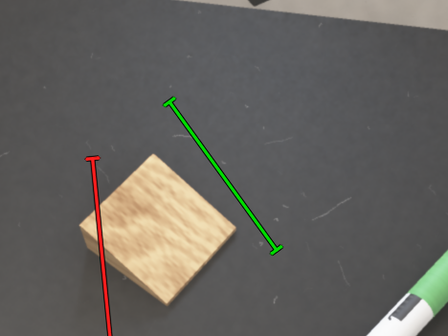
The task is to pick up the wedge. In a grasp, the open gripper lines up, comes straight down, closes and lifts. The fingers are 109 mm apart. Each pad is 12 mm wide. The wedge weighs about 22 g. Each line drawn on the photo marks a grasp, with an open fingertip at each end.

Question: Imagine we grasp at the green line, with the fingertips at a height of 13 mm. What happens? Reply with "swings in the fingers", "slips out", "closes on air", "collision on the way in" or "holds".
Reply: closes on air
